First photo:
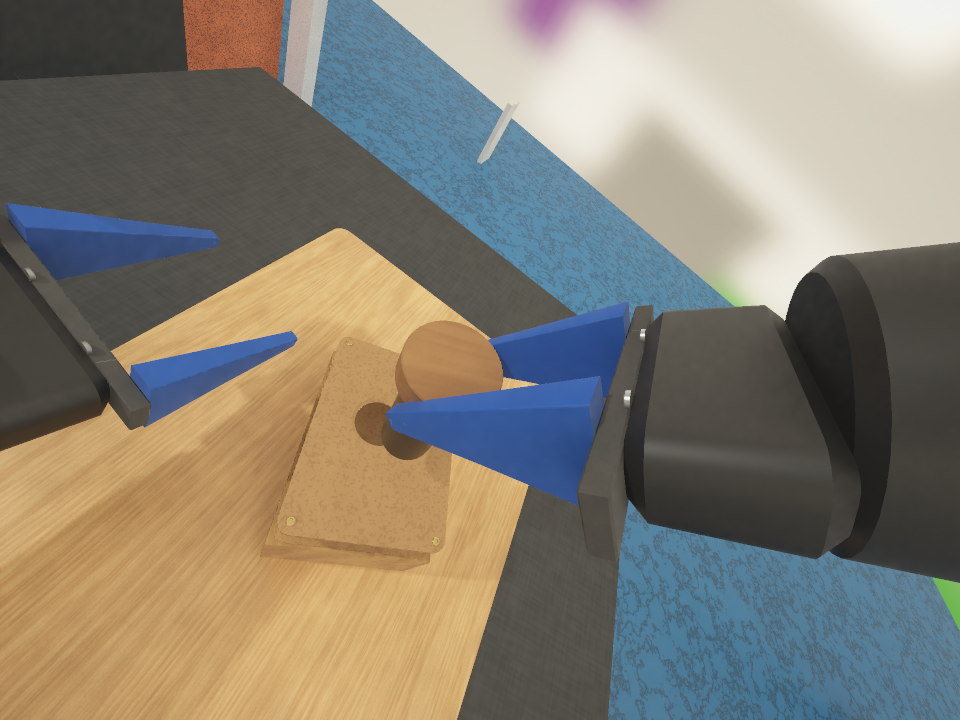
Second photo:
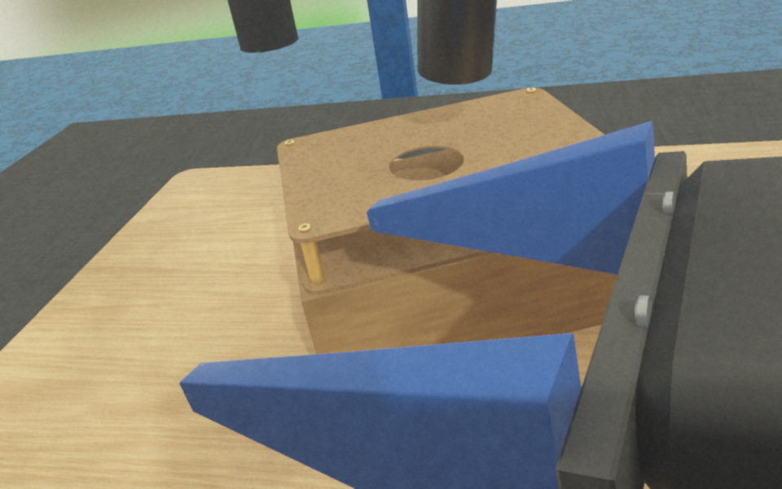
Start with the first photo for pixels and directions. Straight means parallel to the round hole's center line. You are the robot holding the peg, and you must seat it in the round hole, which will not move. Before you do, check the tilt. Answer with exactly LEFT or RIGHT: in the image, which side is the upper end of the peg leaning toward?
LEFT

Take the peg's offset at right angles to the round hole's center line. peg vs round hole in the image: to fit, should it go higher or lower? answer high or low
high

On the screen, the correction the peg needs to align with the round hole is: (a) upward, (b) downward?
(a) upward

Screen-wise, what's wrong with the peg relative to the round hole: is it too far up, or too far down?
It's too far down on the screen.

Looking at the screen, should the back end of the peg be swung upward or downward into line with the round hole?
upward

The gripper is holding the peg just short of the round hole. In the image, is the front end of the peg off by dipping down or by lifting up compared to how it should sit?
up

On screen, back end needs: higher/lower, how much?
Higher, 5°

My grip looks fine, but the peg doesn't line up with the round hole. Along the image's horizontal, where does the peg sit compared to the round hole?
To the right of it.

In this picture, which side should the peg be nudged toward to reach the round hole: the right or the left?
It should be nudged toward the left.

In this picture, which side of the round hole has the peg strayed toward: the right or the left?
It has strayed toward the right.
